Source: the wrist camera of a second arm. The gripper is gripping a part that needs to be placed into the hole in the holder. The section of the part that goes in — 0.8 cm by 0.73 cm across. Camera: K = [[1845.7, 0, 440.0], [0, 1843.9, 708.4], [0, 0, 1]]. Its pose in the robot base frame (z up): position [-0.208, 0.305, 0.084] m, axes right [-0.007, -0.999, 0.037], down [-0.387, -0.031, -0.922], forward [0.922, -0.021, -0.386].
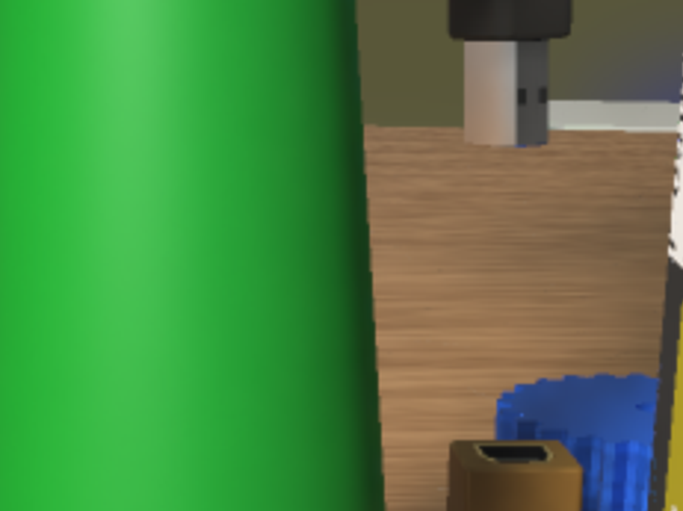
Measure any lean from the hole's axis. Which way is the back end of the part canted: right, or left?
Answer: It's canted left.
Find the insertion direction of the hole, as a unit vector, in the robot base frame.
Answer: [0.00, 0.00, -1.00]
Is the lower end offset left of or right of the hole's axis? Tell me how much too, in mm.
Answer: left, 3 mm
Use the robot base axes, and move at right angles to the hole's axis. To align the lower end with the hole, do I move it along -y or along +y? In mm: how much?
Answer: -y, 3 mm
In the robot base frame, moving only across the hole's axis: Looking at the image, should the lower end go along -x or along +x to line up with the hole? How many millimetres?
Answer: +x, 3 mm
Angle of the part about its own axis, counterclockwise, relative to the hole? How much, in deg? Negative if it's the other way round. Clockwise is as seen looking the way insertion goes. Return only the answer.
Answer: 34.4
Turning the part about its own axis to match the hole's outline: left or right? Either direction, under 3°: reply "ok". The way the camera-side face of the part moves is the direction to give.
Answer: left
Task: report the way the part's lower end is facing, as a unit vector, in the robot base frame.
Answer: [-0.01, -0.05, -1.00]
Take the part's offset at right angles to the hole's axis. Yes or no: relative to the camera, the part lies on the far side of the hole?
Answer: No
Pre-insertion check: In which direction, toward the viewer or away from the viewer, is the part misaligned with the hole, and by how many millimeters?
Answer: Toward the viewer, 4 mm
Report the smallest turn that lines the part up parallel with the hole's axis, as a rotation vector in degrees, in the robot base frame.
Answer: [3, -1, 0]
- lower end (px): (509, 144)
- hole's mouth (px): (515, 453)
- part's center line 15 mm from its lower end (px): (510, 10)
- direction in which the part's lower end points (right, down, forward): [0.01, 0.93, 0.38]
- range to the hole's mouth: 24.1 cm
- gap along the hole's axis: 39 mm
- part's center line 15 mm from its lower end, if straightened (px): (516, 10)
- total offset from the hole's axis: 4 mm
